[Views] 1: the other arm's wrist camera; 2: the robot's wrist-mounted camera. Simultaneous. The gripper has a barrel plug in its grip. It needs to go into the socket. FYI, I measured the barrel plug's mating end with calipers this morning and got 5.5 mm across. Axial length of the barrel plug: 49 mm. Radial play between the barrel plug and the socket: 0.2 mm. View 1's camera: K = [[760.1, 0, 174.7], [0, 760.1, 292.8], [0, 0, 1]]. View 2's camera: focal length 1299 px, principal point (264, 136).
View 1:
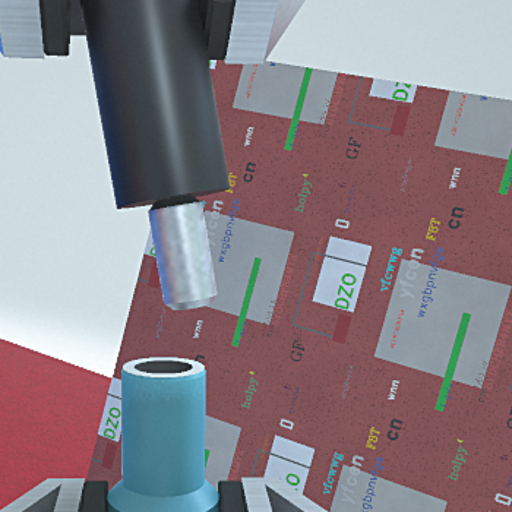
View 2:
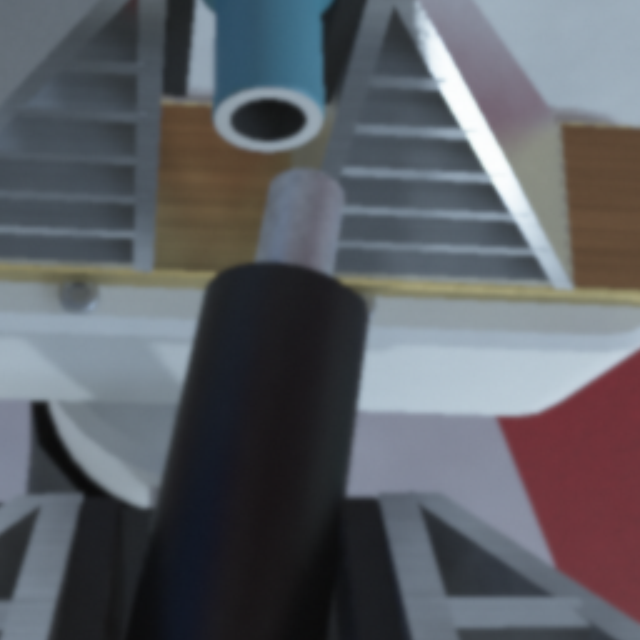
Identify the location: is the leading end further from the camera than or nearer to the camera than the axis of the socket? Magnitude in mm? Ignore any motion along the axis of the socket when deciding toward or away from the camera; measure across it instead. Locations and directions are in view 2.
0.3 mm nearer
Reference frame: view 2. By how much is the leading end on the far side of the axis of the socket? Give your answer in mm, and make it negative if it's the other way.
-0.3
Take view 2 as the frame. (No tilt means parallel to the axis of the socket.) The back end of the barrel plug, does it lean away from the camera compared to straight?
No
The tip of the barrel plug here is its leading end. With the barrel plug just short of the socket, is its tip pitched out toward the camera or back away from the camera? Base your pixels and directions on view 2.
Back away from the camera
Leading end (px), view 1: (192, 306)
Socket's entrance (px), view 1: (163, 367)
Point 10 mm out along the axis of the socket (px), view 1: (163, 269)
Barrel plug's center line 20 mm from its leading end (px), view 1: (157, 108)
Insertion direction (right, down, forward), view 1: [0.00, 0.99, 0.14]
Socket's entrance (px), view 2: (268, 120)
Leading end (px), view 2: (308, 184)
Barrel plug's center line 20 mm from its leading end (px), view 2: (264, 428)
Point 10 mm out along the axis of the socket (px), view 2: (269, 232)
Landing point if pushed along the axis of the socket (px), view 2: (306, 117)
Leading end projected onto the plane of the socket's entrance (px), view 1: (191, 365)
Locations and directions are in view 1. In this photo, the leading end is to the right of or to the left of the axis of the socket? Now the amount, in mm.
2.9 mm right
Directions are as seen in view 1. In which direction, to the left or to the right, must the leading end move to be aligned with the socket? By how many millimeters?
2.9 mm left
